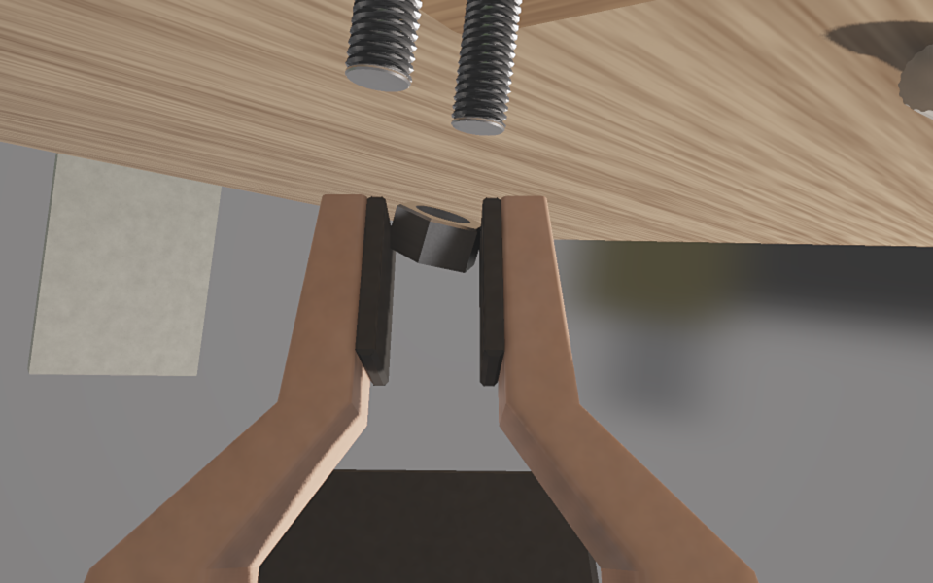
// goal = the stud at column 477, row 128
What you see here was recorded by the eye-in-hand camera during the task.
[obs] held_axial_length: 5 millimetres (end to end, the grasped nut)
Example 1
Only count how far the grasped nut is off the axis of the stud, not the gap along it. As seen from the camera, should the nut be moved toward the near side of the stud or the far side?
near
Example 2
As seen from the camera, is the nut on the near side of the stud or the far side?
far
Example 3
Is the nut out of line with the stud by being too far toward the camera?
No
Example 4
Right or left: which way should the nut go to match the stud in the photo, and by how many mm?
Right, 2.5 mm
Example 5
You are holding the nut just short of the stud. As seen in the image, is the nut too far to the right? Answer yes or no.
No
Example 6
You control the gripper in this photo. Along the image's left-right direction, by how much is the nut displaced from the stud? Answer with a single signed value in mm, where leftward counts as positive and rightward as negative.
+2.5 mm
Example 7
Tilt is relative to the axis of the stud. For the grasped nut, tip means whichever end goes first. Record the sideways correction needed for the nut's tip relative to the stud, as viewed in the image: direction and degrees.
Left, 9°
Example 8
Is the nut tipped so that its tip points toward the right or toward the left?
Its tip points toward the right.
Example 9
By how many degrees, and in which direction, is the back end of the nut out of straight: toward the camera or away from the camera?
15°, away from the camera
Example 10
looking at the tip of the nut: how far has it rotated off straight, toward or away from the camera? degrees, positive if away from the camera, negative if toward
-15°
